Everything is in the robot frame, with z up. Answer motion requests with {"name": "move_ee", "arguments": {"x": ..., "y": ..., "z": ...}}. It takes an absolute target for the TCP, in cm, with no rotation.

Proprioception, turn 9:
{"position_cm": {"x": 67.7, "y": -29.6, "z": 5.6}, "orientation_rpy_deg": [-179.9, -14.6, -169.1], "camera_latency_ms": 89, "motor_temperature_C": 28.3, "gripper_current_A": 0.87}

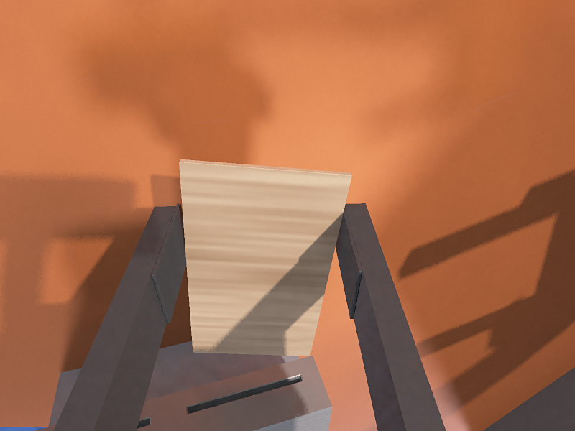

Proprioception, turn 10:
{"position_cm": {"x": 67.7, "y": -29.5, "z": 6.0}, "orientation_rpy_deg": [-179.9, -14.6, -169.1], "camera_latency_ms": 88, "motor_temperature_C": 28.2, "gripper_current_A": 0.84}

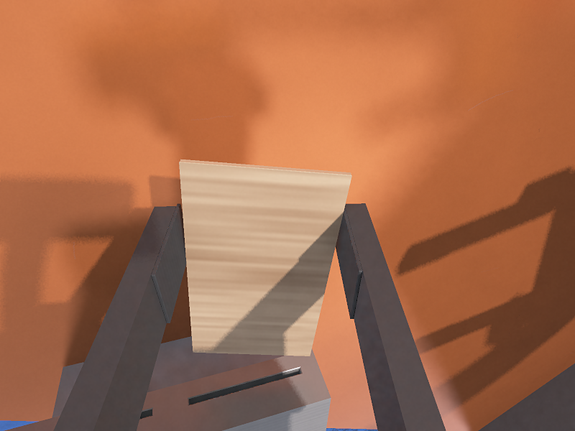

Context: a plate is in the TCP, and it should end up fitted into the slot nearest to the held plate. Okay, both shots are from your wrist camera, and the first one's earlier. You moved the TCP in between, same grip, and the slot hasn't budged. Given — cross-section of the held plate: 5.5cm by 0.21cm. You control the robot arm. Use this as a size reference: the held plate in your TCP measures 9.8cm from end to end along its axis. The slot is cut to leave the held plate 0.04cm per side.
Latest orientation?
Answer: [-179.9, -14.6, -169.1]
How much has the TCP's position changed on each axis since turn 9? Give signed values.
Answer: {"x": 0.0, "y": 0.1, "z": 0.4}
